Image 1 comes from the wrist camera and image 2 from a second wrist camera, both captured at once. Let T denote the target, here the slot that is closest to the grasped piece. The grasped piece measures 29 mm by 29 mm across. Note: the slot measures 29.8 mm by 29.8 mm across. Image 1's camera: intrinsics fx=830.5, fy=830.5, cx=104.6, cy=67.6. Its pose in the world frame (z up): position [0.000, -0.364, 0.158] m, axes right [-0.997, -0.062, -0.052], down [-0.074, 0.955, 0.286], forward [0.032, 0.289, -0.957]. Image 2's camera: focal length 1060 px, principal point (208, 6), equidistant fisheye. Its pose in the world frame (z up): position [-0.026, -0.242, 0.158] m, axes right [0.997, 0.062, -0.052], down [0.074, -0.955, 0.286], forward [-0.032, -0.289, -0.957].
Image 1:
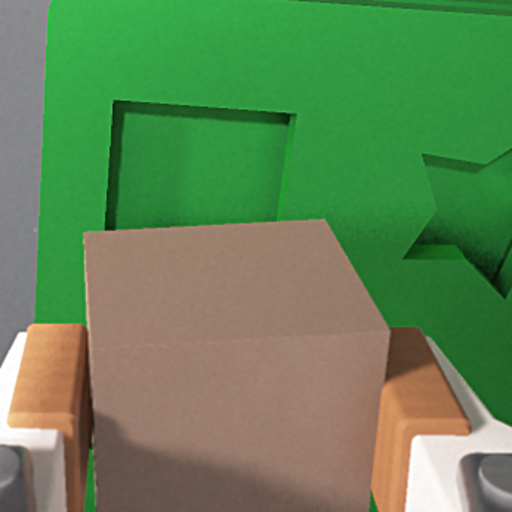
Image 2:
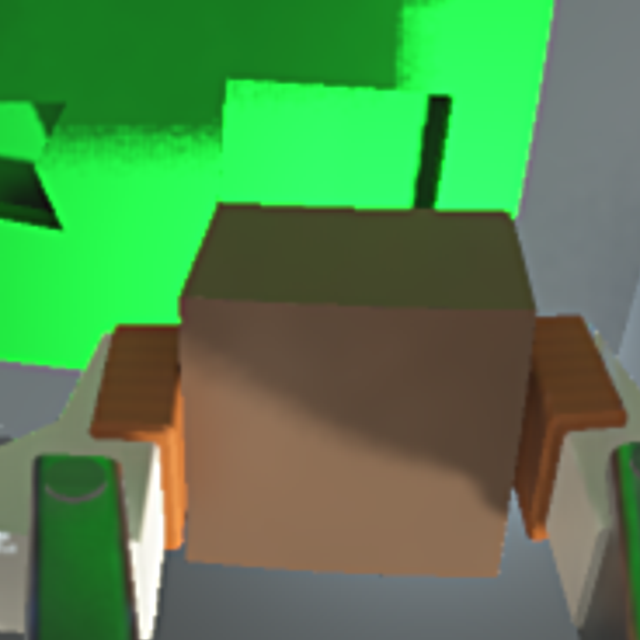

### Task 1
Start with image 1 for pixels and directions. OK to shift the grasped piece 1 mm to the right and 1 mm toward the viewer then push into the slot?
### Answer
No. Swing the grasped piece's back end 5.8° to the left and 5.1° toward the viewer, pivoting on its leading end. Roll it 5.0° clockwise, as seen from its back end. Then make that move, and guide it straight in.
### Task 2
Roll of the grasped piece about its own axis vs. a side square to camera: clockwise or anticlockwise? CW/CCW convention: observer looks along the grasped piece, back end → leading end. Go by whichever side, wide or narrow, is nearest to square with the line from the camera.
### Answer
Clockwise
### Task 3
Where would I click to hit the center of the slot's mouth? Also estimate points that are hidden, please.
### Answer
(196, 190)
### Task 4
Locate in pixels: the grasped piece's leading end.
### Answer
(202, 325)
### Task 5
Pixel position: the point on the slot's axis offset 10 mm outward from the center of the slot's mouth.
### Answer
(199, 218)
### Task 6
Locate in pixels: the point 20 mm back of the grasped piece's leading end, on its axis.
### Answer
(235, 450)
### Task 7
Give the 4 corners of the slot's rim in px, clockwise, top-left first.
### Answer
(113, 99), (297, 113), (274, 276), (101, 262)
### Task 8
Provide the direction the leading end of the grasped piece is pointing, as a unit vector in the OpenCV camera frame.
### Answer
[-0.06, -0.36, 0.93]
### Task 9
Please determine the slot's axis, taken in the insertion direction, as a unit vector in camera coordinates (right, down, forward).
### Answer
[0.05, -0.29, 0.96]
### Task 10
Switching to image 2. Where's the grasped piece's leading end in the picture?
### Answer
(358, 334)
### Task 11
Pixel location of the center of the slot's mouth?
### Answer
(329, 190)
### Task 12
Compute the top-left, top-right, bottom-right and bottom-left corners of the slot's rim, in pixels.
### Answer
(226, 78), (454, 95), (422, 290), (212, 277)
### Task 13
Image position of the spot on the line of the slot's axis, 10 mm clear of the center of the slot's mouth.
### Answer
(334, 225)
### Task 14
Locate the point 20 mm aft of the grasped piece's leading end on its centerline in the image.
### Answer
(349, 447)
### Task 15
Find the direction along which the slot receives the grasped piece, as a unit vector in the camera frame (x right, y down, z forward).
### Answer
[0.05, -0.29, 0.96]
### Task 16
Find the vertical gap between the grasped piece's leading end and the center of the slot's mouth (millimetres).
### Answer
36 mm
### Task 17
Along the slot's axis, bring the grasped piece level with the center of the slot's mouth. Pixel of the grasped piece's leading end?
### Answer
(338, 180)
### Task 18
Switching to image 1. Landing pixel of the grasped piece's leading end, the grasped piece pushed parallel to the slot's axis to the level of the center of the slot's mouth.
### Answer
(189, 198)
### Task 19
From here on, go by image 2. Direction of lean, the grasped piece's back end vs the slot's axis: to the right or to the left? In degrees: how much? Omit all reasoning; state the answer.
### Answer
Left, 5.7°
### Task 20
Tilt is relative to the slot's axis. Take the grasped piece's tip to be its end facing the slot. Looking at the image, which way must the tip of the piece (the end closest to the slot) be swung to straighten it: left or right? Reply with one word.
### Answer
left
